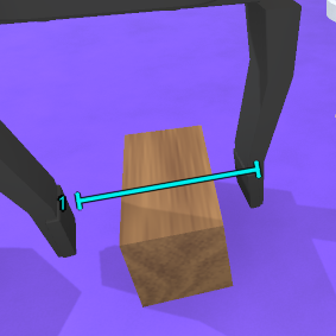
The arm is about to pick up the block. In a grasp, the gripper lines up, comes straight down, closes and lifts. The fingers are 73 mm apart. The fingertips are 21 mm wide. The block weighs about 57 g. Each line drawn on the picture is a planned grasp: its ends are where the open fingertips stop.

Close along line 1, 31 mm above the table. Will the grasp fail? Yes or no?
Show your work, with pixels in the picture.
Open fingertips: (78, 201) and (257, 169)
Way in: clear.
The fingers overlap it by 4 mm from their tips.
Width at the pads: 35 mm
Once gripped, the pads press on it head-on.
Weight: about 57 g
Center of mass: (175, 205), 2 mm horizontally from the middle of where it's gripped
The pads can hold that.
Answer: No
